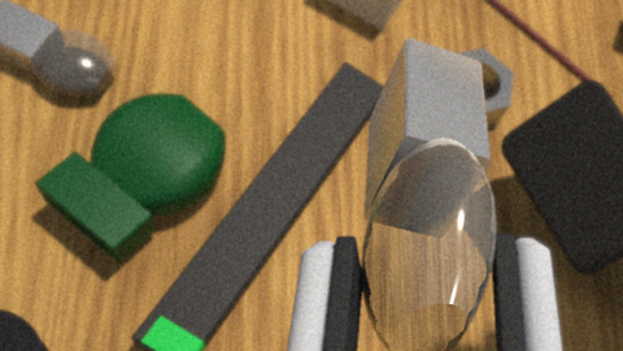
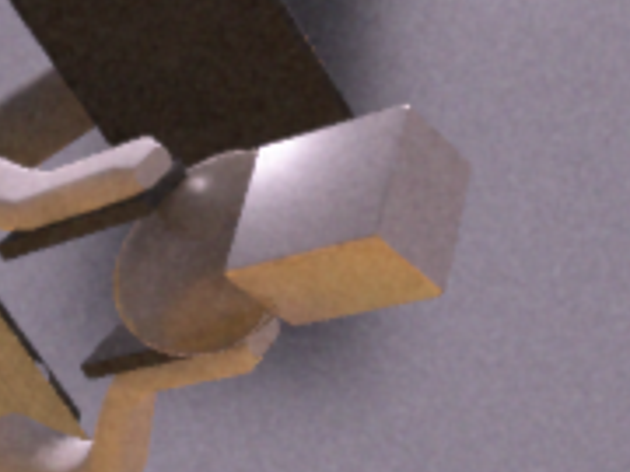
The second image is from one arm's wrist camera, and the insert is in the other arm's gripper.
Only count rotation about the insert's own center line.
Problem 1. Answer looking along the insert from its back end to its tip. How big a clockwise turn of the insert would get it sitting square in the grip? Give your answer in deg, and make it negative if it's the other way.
-24

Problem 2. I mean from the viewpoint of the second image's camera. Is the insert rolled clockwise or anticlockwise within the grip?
anticlockwise

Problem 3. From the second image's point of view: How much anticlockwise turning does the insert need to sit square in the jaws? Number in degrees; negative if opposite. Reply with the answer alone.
-24

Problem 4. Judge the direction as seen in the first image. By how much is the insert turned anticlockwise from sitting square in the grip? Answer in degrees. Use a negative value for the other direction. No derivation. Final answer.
-24
